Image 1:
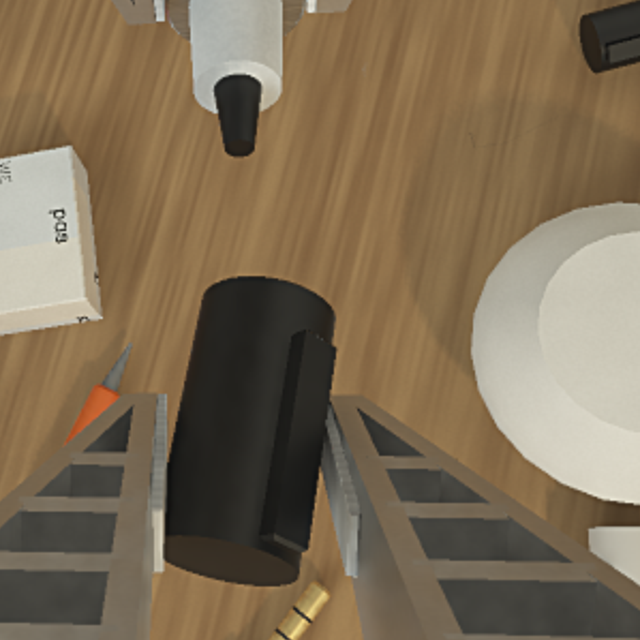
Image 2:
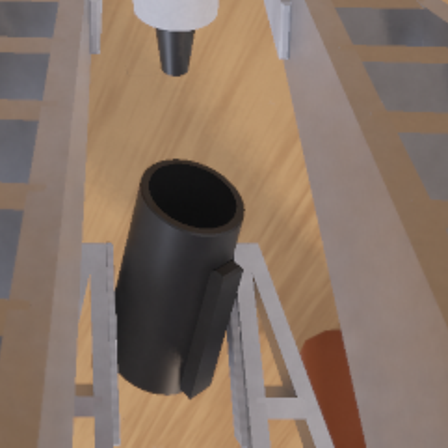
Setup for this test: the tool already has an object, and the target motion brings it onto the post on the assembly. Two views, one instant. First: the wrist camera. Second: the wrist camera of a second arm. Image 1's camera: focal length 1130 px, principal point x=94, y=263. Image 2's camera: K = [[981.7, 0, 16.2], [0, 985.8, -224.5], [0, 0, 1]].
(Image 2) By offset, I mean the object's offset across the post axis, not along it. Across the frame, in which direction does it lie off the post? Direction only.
right

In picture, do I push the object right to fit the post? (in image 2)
No

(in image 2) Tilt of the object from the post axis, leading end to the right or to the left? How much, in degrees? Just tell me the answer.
11° right

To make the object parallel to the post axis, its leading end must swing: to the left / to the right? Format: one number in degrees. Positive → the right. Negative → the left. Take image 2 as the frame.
-11

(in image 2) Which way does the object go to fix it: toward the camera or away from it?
Toward the camera, 1.6 mm.

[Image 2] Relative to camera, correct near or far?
Near
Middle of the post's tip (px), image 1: x=239, y=148
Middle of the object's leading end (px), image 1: x=268, y=308
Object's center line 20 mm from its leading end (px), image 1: x=243, y=448
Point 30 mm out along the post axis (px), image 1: x=245, y=334
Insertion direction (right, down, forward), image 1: [0.04, -0.86, 0.50]
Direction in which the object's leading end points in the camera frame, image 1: [0.23, -0.85, 0.47]
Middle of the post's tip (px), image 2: x=174, y=68
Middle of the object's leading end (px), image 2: x=192, y=194
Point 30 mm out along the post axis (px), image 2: x=173, y=221
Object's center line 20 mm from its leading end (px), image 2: x=169, y=286
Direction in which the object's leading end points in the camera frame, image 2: [0.15, -0.94, -0.32]
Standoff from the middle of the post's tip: 25.6 mm
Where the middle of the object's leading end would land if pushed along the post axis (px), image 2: x=194, y=63
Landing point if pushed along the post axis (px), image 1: x=261, y=153

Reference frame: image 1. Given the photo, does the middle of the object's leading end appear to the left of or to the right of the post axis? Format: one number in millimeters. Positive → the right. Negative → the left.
3.2

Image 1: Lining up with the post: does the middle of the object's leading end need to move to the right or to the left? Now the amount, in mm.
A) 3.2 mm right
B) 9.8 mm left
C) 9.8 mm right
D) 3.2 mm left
D

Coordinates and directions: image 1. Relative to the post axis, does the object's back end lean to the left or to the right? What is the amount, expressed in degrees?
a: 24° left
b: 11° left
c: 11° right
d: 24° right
b
